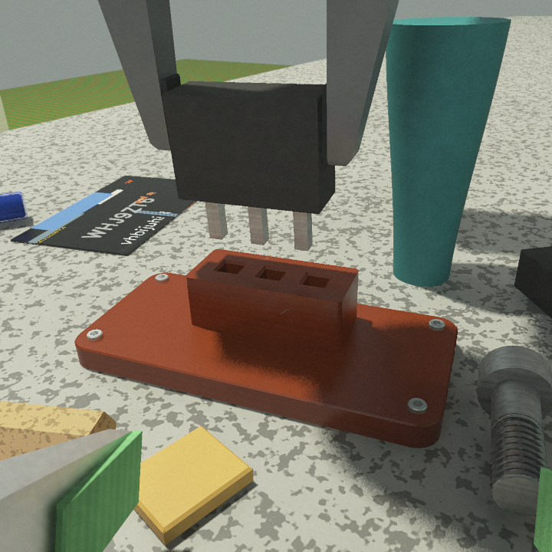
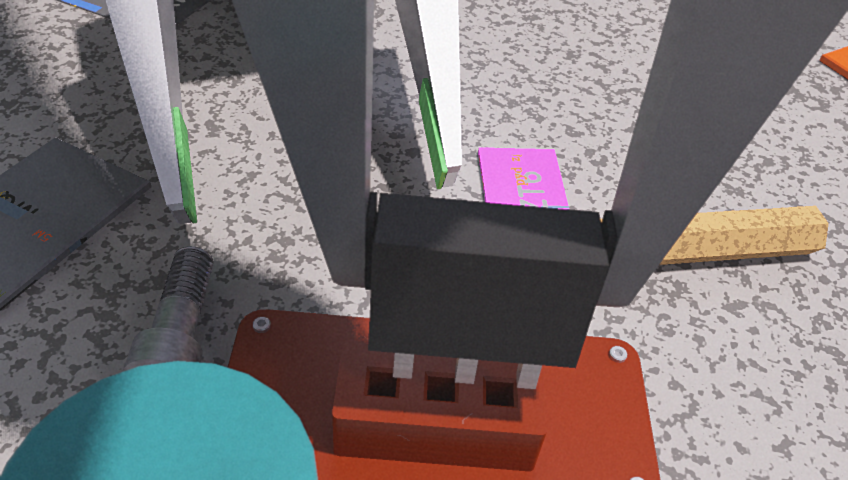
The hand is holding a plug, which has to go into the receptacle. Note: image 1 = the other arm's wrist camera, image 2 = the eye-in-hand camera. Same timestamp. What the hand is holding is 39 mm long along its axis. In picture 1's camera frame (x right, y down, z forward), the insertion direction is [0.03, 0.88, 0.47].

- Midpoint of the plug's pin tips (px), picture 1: (260, 241)
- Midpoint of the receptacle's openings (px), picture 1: (272, 272)
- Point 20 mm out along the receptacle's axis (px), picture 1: (269, 200)
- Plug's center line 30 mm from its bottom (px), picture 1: (250, 127)
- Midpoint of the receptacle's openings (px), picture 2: (441, 386)
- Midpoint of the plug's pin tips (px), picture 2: (464, 375)
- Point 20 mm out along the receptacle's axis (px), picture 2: (450, 326)
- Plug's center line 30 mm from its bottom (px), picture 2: (483, 265)
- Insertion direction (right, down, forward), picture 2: [-0.07, 0.69, 0.72]
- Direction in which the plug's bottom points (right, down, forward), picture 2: [-0.08, 0.74, 0.67]
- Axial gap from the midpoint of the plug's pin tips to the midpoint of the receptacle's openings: 7.6 mm
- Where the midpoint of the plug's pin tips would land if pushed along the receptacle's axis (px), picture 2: (460, 397)
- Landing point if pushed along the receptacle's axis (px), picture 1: (261, 267)
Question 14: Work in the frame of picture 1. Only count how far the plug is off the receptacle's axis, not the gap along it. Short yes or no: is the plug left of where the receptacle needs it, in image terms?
Yes
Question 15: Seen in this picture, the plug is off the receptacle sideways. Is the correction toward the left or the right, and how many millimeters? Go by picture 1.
Toward the right, 2.8 mm
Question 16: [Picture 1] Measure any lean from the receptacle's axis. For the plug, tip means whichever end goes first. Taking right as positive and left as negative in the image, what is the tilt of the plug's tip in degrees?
2°
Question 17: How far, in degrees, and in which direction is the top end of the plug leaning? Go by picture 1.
2° to the left
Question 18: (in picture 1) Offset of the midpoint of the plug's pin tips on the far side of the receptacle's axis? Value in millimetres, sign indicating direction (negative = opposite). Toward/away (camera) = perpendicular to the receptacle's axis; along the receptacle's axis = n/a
3.5
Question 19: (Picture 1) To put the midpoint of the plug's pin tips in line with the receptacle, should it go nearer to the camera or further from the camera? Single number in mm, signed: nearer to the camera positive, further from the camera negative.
3.5
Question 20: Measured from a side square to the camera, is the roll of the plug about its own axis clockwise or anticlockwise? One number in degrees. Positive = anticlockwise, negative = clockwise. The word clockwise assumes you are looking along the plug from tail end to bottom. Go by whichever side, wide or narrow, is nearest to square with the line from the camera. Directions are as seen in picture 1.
-25
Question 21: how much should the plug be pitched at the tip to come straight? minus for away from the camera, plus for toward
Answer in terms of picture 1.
+3°
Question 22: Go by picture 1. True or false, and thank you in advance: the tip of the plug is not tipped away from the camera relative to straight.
False
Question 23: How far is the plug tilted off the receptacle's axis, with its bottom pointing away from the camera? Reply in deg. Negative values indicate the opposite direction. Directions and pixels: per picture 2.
-4
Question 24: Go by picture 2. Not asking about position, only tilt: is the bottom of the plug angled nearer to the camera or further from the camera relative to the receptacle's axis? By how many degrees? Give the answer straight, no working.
Nearer, 4 degrees
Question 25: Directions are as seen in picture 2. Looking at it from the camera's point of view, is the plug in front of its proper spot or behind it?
front
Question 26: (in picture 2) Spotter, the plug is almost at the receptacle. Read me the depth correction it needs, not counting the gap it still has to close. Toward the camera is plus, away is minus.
-1.6 mm
